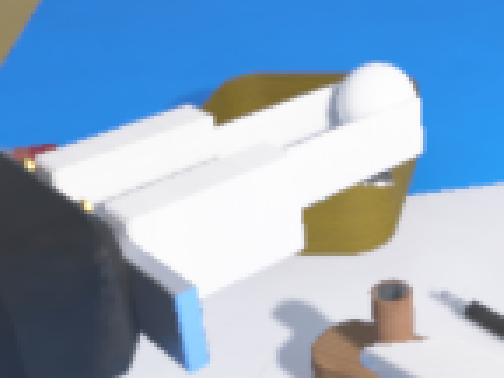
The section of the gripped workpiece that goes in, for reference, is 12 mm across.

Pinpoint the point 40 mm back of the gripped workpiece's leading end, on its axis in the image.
(376, 66)

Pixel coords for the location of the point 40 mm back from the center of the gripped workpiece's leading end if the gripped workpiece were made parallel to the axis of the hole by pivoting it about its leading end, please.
(370, 73)

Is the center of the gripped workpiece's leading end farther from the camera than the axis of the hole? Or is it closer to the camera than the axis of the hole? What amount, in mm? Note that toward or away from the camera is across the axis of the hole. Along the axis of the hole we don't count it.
farther, 2.1 mm

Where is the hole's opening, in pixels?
(391, 290)

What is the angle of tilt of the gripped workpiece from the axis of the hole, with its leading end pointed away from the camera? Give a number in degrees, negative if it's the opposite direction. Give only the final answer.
-25

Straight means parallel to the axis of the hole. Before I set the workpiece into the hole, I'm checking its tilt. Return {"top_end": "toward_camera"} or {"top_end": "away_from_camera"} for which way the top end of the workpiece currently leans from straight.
{"top_end": "away_from_camera"}

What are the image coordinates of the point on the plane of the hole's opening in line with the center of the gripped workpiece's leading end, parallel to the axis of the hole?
(384, 288)

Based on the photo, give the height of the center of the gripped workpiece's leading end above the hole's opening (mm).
42.3 mm

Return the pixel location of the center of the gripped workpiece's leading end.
(377, 183)

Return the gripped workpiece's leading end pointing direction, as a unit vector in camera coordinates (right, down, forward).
[0.01, 1.00, -0.03]

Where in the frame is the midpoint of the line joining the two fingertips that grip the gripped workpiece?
(389, 113)
